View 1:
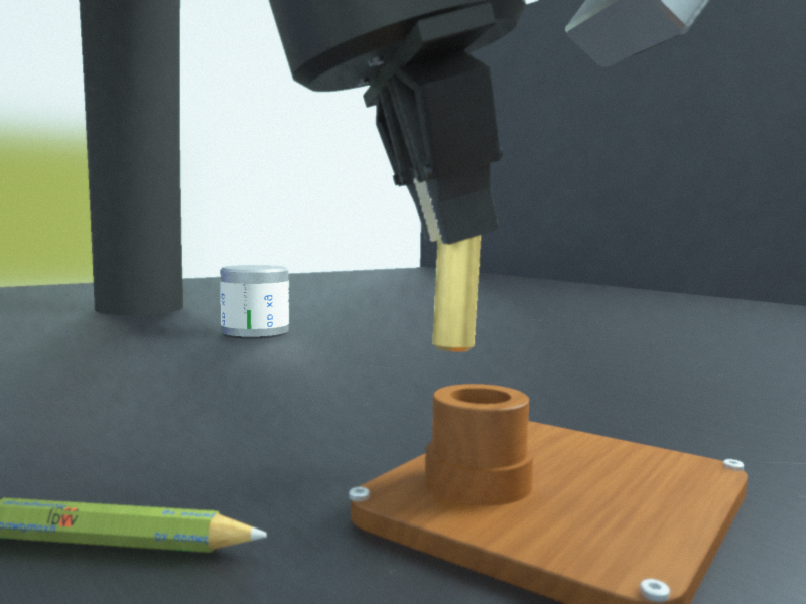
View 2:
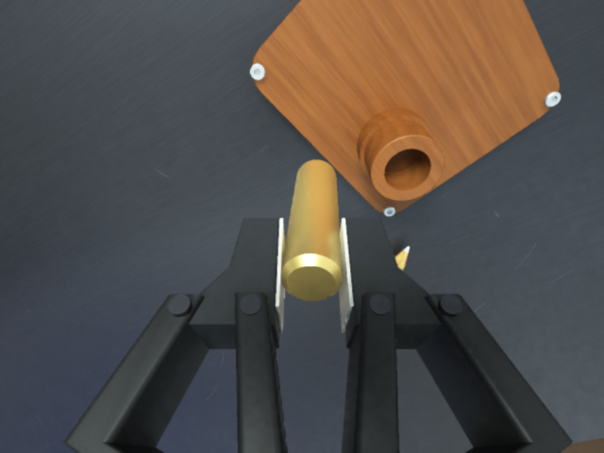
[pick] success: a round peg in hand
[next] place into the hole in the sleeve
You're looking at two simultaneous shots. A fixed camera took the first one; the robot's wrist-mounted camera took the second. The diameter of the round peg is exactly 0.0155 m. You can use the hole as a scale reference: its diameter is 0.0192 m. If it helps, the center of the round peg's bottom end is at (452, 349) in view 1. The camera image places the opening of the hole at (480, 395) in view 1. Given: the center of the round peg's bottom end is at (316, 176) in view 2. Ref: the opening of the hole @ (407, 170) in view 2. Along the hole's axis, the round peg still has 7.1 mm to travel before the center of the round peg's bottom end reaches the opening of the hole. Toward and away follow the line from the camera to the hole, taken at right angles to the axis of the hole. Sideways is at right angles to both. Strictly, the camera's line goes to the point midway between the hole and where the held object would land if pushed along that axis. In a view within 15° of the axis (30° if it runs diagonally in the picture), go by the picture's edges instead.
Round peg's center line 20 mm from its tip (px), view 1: (455, 295)
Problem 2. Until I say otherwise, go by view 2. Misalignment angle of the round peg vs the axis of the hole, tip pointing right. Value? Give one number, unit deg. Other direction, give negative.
2
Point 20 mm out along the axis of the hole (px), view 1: (482, 333)
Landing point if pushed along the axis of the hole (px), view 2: (315, 168)
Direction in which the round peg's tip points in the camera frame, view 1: [-0.05, 1.00, 0.06]
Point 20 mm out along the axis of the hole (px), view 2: (421, 195)
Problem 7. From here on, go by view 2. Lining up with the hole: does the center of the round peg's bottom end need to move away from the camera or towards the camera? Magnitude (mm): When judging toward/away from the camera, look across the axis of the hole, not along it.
15.3 mm away
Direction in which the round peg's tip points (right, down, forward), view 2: [0.06, -0.55, 0.83]
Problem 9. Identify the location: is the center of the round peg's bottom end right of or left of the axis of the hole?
Left
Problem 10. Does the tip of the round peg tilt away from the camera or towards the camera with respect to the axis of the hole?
Away
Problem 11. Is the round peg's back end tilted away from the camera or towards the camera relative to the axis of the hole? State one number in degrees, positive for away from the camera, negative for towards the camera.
-4
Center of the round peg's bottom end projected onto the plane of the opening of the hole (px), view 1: (452, 368)
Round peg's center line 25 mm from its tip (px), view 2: (314, 208)
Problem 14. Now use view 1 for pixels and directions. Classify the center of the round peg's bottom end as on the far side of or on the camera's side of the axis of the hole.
Far side
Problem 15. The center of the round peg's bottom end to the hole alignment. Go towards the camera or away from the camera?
Towards
